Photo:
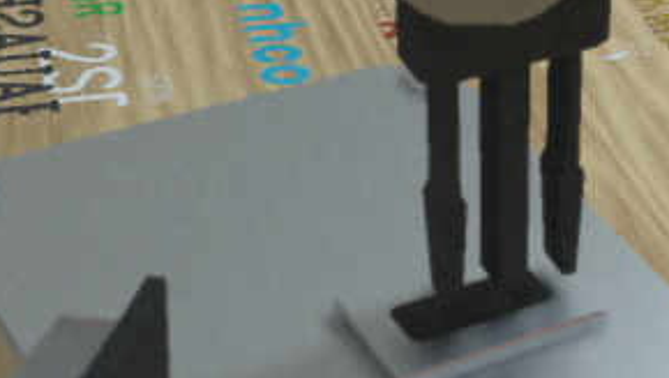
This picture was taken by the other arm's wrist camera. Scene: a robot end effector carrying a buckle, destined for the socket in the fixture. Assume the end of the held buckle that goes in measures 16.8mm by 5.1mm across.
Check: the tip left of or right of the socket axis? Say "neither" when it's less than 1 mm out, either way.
Right

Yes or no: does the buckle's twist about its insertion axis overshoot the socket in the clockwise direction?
Yes

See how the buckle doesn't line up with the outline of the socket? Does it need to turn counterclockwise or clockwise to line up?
counterclockwise

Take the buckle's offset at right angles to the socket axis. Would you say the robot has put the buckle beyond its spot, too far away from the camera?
Yes

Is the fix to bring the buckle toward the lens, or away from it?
Toward the lens, 3.6 mm.

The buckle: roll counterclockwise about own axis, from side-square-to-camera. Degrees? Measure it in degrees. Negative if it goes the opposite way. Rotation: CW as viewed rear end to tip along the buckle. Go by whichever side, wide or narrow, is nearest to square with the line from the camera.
25

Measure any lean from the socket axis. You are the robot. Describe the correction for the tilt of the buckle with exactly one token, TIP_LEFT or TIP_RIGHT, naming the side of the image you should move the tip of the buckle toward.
TIP_LEFT
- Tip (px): (504, 277)
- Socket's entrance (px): (471, 303)
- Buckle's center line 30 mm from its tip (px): (504, 41)
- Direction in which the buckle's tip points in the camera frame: [0.00, 0.77, 0.64]
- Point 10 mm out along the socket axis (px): (482, 231)
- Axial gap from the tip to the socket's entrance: 1.3 mm
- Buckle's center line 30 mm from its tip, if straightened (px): (540, 44)
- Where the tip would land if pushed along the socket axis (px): (502, 286)
